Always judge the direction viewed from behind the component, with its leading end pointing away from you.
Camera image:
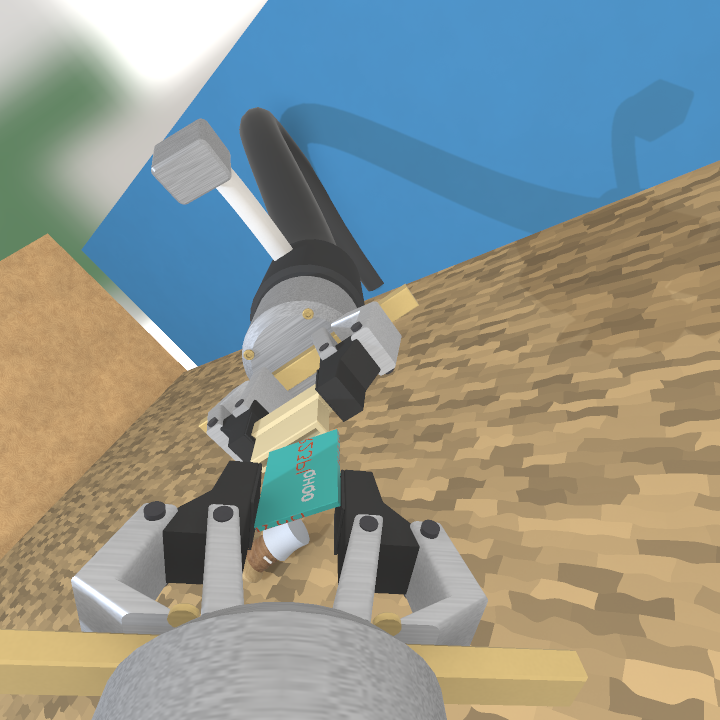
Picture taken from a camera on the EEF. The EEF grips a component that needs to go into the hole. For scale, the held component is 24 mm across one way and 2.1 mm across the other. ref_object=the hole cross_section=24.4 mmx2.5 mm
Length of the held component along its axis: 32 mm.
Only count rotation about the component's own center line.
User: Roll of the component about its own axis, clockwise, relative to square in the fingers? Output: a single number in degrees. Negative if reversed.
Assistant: -29
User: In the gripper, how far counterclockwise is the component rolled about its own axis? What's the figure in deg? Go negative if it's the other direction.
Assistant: 29
